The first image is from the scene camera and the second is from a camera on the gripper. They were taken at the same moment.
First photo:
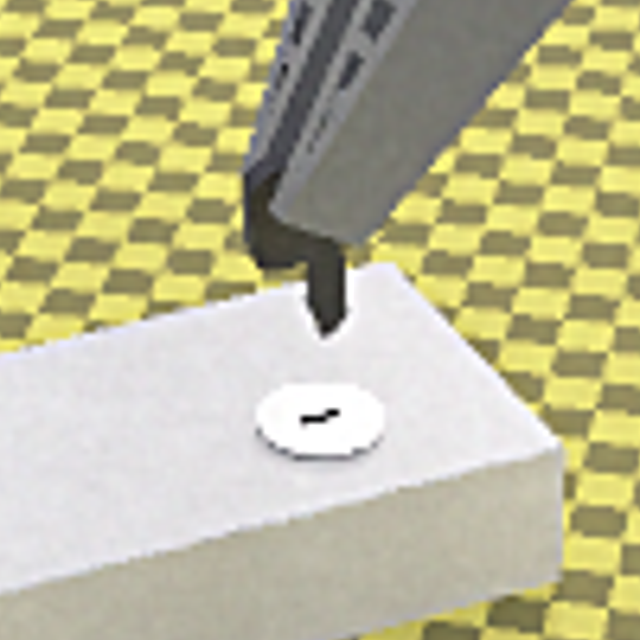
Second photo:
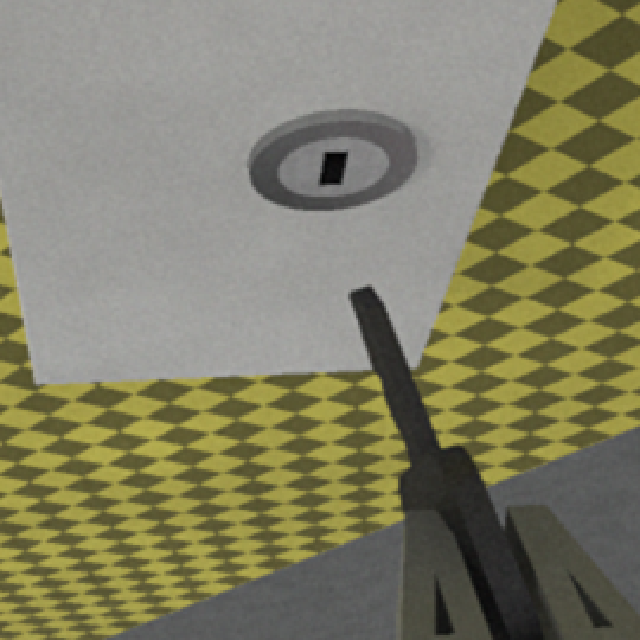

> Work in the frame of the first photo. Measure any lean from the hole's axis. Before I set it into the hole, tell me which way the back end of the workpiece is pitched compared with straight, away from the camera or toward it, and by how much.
Toward the camera by 19°

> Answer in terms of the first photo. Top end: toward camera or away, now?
toward

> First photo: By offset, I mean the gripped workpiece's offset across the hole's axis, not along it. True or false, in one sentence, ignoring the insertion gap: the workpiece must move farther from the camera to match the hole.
True, it must move farther from the camera.

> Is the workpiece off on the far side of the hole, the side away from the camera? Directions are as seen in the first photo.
No

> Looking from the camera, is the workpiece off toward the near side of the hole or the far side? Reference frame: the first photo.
Near side

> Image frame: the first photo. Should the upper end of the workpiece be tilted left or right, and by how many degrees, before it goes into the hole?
Right, 3 degrees

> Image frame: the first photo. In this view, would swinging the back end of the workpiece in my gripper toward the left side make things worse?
Yes

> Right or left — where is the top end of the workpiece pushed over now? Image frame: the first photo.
It is pushed over to the left.

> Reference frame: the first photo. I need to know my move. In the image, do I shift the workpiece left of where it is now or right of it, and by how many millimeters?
Left of it, 1 mm

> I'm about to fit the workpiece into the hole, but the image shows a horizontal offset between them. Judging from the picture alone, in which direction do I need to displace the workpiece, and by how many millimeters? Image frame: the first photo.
Left, 1 mm.
